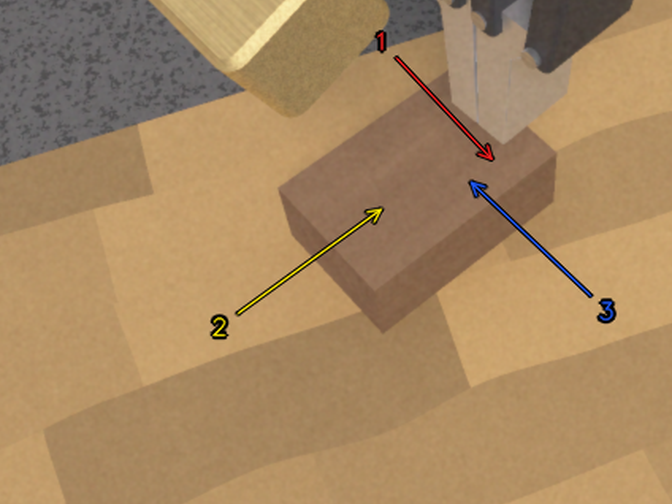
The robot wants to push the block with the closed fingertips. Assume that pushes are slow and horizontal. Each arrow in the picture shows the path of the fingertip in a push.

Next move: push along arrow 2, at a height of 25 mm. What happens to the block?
It slides along with almost no turn.
